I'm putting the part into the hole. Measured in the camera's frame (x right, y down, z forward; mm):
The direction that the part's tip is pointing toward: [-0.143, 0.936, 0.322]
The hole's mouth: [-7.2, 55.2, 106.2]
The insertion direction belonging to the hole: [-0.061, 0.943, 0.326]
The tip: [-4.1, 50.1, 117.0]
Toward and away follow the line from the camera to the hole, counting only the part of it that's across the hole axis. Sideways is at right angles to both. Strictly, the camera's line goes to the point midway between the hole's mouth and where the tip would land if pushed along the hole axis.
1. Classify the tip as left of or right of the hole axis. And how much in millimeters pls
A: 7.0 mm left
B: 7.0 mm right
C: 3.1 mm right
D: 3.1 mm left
C
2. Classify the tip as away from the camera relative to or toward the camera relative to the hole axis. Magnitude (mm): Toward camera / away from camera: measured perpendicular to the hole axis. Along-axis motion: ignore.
Away, 11.9 mm
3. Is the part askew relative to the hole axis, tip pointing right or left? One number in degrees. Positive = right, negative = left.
-4.8
